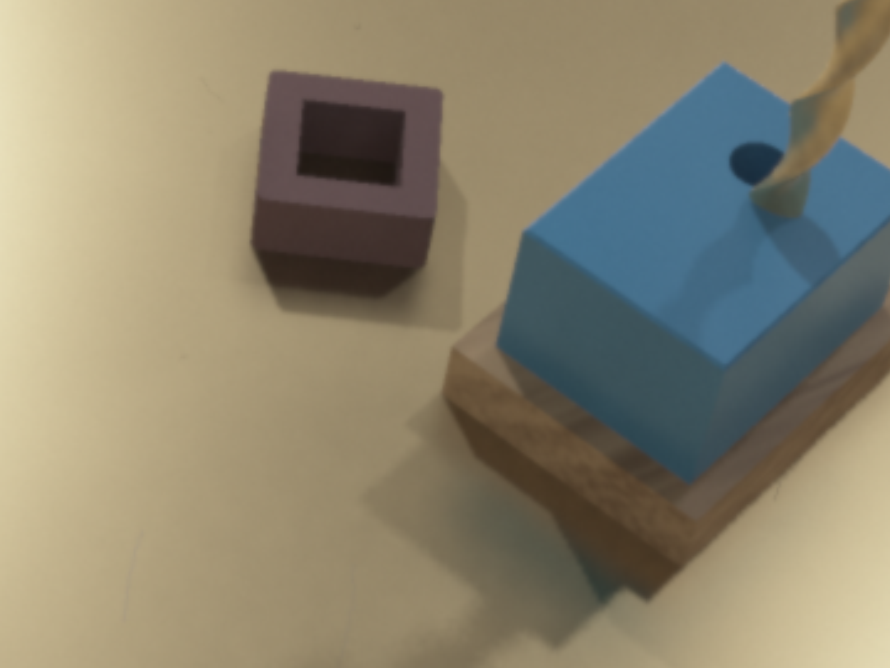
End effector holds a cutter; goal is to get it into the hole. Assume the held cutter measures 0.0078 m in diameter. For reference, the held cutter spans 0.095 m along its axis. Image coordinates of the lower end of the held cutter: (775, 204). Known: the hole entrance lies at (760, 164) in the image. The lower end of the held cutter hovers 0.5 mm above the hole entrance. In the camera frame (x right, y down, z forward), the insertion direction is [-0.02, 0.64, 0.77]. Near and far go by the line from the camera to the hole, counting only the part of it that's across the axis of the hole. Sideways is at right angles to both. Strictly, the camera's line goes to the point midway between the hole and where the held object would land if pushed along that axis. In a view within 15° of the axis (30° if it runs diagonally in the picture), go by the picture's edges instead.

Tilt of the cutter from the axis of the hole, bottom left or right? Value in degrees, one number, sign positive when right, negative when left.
-6
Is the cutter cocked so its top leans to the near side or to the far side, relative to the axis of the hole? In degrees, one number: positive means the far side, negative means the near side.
-1
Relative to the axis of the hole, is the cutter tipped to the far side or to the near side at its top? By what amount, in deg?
1 degree to the near side
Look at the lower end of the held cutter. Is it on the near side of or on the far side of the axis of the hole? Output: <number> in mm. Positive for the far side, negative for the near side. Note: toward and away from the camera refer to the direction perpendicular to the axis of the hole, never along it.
-6.9
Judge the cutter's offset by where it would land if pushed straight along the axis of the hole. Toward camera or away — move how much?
6.9 mm away from the camera.
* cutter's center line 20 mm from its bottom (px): (819, 111)
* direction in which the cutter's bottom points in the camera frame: [-0.10, 0.59, 0.80]
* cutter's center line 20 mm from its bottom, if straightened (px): (806, 104)
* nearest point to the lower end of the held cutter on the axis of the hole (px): (760, 162)
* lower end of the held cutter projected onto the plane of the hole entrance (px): (774, 206)
